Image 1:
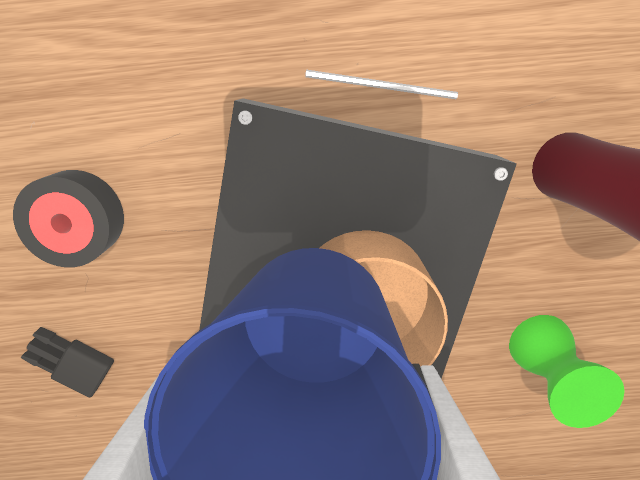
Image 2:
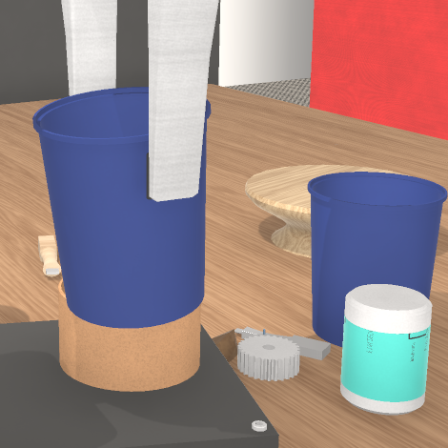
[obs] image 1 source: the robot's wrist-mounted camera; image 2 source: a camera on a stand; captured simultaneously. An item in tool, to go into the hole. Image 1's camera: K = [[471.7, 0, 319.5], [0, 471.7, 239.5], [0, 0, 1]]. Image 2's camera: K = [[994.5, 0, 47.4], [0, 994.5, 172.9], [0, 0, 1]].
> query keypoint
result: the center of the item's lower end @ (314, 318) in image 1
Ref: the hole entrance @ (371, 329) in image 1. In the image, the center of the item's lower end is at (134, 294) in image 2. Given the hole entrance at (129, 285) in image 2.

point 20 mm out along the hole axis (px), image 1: (378, 357)
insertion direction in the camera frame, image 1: [-0.01, -0.32, 0.95]
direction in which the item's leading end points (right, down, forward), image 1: [0.06, -0.22, 0.97]
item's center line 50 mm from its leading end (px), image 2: (125, 174)
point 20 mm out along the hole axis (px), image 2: (129, 239)
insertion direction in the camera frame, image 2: [0.02, 0.97, 0.24]
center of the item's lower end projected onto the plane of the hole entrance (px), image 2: (134, 306)
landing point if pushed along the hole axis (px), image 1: (314, 312)

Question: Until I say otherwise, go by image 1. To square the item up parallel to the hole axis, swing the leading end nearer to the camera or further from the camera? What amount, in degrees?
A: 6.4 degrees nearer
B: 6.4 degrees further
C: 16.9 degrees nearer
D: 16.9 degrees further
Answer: A

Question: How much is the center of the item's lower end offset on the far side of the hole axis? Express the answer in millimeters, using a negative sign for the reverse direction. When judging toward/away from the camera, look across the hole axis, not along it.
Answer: -9.9

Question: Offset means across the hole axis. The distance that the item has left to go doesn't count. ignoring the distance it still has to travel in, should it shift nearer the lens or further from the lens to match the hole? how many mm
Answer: further from the lens, 9.9 mm

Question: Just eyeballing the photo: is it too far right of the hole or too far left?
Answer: It's too far left.

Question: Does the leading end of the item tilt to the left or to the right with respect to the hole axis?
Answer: right
